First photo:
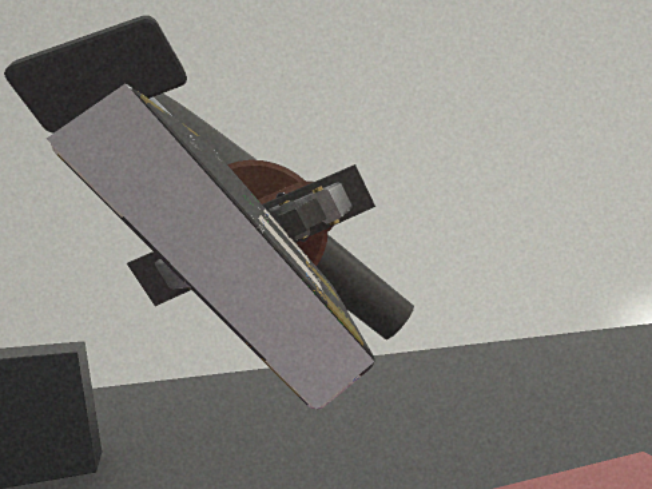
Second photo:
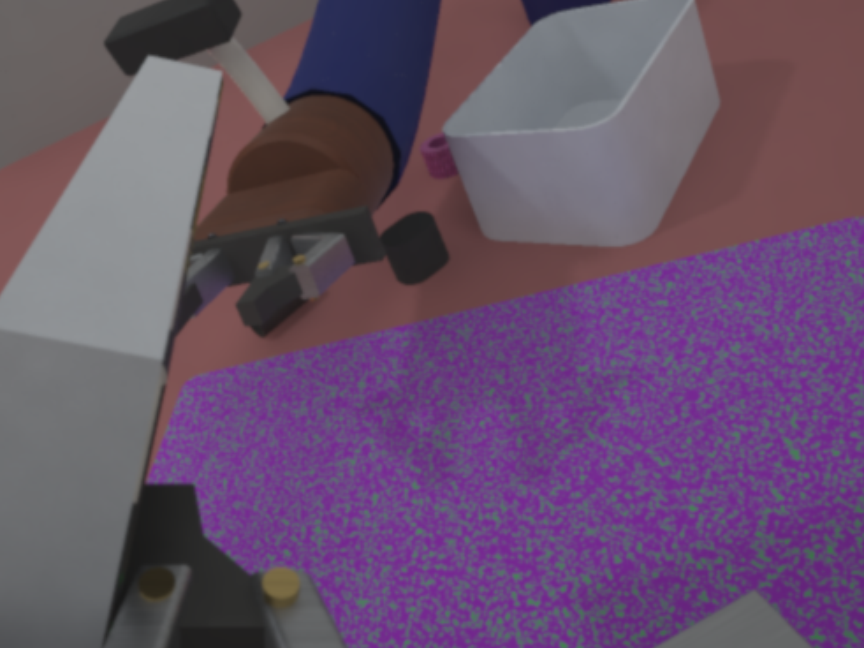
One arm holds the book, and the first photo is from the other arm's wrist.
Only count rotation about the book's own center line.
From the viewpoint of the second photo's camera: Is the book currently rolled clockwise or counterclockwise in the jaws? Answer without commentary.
Clockwise

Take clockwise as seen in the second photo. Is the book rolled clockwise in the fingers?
Yes

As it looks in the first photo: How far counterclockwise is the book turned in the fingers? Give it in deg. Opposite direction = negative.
+13

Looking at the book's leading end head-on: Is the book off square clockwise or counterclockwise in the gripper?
Counterclockwise
